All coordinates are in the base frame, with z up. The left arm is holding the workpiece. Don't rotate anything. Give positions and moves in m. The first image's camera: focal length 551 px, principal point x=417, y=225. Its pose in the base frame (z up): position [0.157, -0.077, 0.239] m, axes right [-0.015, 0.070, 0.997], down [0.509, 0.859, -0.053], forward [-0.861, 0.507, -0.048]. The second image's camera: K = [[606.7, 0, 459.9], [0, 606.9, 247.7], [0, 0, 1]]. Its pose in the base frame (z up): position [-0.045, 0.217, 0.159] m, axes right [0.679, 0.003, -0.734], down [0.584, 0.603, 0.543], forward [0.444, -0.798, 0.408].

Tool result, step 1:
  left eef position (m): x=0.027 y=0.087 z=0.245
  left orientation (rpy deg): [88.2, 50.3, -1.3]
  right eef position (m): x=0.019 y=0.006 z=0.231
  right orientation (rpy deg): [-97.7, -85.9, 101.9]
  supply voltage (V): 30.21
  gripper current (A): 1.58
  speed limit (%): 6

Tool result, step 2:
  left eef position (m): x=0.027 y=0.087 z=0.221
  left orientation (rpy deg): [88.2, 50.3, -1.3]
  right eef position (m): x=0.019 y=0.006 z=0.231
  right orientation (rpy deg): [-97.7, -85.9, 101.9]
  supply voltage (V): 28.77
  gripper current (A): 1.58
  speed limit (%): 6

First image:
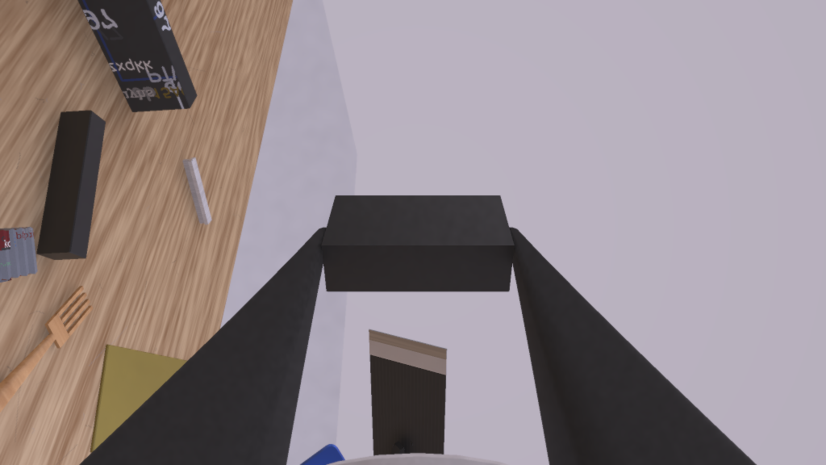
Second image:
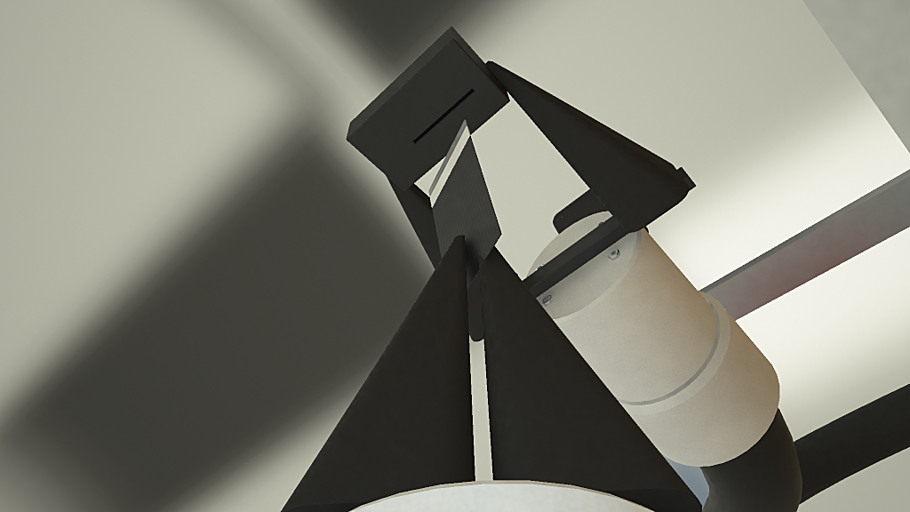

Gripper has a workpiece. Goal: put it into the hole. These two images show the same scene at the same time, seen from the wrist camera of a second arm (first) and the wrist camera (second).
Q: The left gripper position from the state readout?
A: x=0.027 y=0.087 z=0.221
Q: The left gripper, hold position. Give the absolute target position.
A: x=0.027 y=0.087 z=0.221
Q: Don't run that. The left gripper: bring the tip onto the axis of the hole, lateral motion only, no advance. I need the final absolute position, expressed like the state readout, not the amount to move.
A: x=0.025 y=0.087 z=0.219
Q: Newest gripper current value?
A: 1.58 A
